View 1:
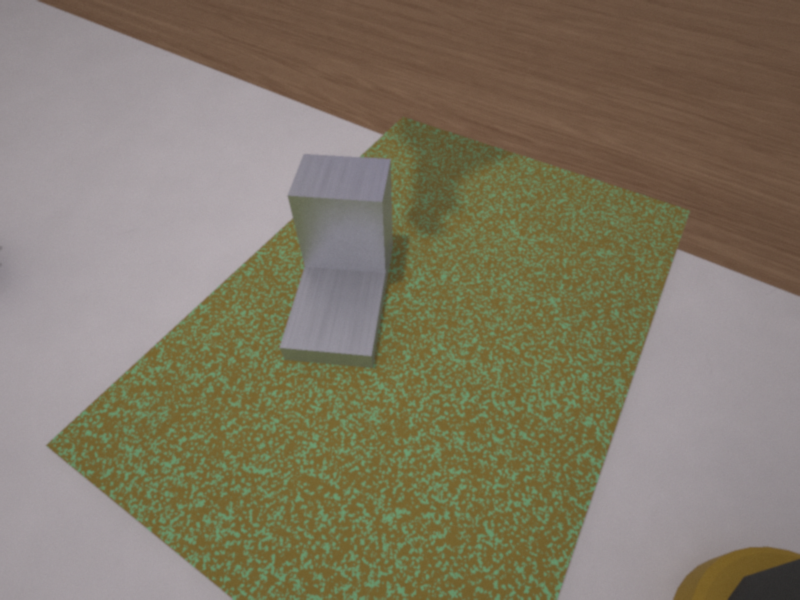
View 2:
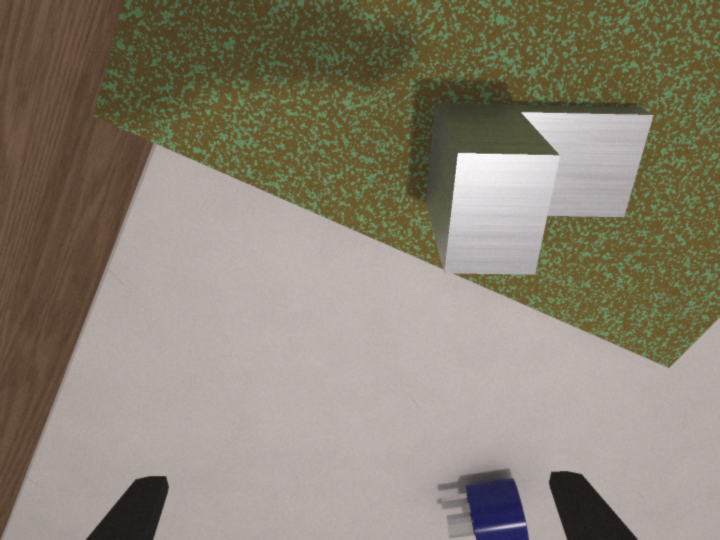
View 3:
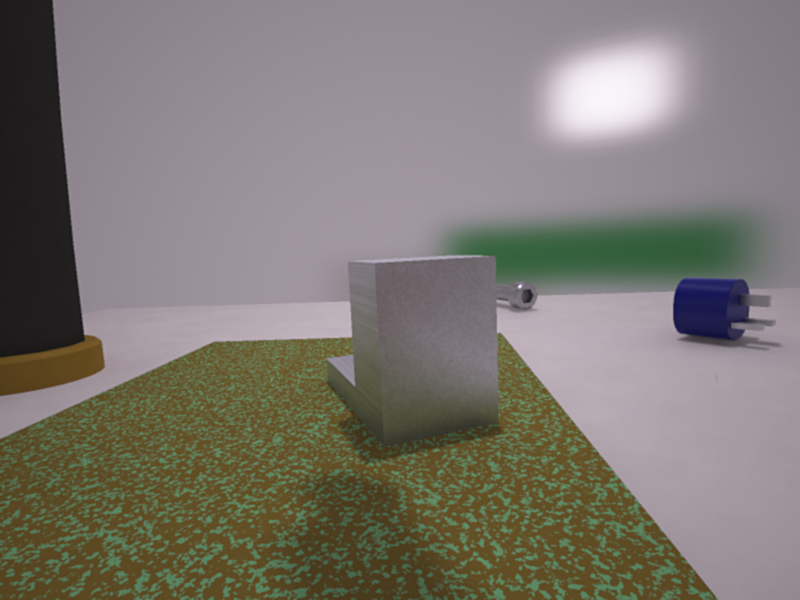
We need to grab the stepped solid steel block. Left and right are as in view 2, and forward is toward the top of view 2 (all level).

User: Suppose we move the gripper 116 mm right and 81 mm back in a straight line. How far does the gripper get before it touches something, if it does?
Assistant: All the way
